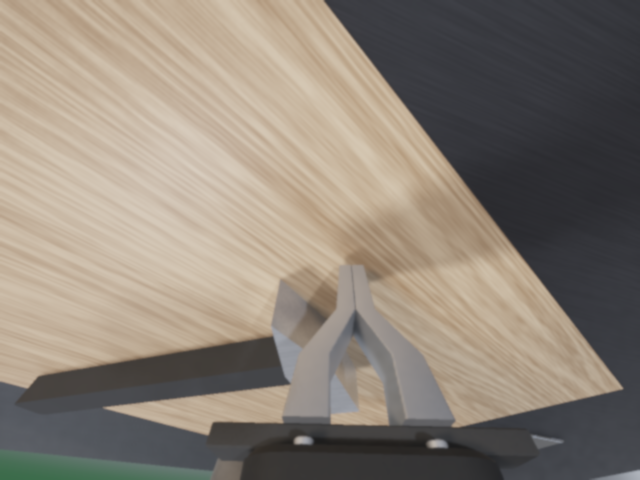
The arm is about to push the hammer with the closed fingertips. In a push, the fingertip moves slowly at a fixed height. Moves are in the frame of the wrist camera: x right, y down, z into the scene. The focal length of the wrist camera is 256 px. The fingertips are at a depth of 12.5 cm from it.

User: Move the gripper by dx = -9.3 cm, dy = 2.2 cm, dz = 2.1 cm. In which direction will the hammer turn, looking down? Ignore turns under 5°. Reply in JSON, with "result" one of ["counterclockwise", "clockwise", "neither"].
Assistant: {"result": "counterclockwise"}
